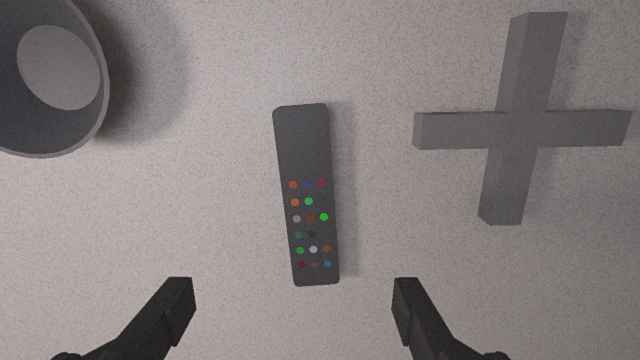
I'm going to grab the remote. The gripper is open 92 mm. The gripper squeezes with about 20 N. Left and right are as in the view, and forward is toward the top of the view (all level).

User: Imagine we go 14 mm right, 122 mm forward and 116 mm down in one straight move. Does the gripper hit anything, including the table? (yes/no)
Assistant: no
